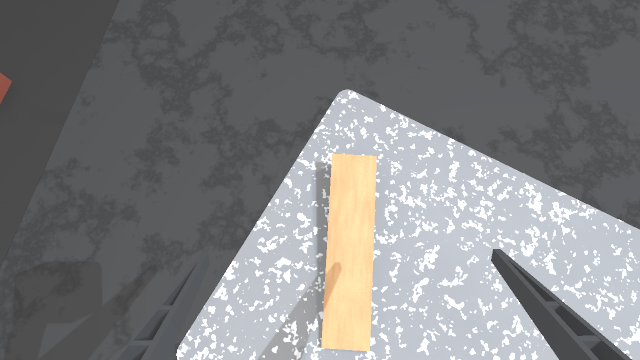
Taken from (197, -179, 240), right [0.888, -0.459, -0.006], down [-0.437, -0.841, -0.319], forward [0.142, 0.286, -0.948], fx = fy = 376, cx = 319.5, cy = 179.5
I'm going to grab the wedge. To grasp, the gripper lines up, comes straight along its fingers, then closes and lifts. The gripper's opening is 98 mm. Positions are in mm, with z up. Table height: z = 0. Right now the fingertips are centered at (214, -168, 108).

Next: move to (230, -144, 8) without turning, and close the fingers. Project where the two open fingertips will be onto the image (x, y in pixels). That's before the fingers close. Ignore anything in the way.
(264, 229) and (421, 227)

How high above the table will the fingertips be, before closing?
8 mm

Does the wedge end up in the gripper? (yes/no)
yes
